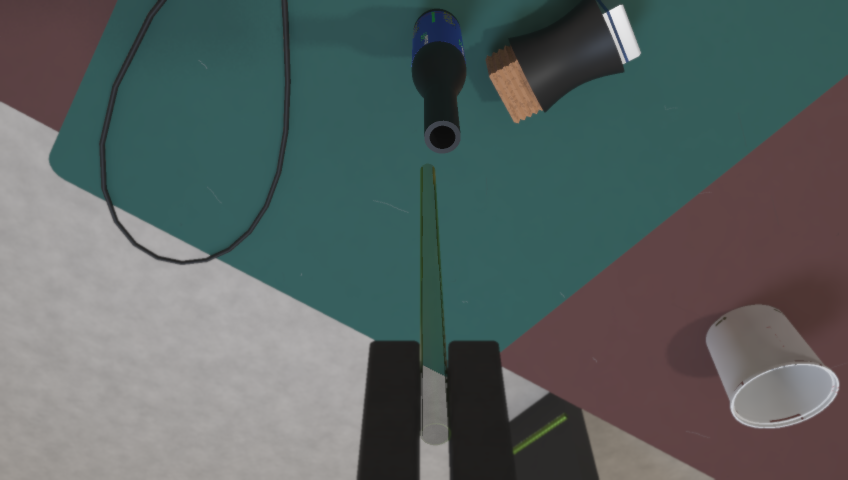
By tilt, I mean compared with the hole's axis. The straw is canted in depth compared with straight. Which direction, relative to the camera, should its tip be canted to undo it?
Toward the camera
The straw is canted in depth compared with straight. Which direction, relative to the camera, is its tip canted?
Away from the camera
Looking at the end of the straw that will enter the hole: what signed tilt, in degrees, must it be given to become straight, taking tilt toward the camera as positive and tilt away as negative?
9°
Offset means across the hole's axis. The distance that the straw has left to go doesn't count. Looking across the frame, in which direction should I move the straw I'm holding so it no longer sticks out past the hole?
To the right.
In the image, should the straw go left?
No
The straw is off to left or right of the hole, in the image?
Left
